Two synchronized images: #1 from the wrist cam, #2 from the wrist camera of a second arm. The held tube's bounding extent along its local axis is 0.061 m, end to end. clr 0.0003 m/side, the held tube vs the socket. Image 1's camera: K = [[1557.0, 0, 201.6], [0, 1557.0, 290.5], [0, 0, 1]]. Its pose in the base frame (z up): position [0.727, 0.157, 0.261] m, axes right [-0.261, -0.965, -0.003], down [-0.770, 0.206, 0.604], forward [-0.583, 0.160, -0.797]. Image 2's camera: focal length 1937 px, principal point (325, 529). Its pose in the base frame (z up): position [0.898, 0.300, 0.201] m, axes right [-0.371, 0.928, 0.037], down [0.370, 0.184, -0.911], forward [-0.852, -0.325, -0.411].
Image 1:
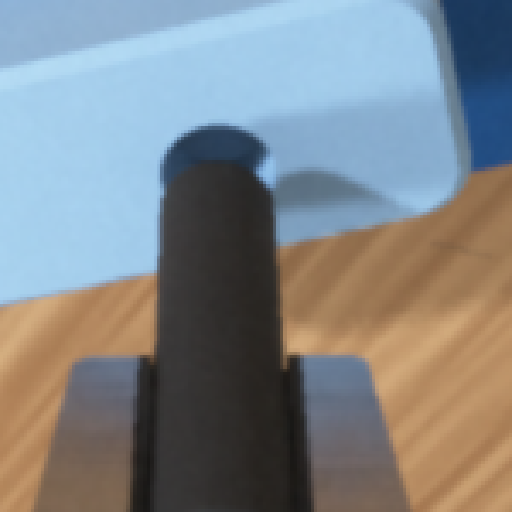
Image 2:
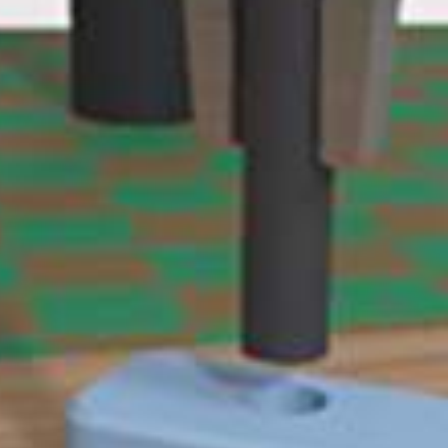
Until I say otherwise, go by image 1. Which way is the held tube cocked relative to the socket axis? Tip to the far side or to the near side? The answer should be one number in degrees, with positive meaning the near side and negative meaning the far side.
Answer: -0.3
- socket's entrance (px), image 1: (218, 174)
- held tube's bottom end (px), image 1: (217, 210)
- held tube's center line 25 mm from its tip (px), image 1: (219, 332)
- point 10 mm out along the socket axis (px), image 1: (218, 217)
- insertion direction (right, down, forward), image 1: [0.00, -0.60, 0.80]
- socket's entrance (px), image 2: (282, 399)
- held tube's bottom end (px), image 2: (284, 350)
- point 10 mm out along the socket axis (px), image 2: (284, 341)
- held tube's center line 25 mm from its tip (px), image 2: (287, 201)
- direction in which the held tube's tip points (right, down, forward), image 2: [-0.03, 0.91, 0.41]
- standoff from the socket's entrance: 8.5 mm
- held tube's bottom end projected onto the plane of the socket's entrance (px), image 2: (283, 399)
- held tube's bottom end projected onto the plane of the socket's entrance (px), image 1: (217, 173)
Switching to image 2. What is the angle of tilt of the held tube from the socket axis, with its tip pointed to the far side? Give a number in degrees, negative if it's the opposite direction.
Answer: 0.1
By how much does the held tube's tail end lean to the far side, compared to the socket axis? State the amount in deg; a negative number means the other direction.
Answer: -0.1
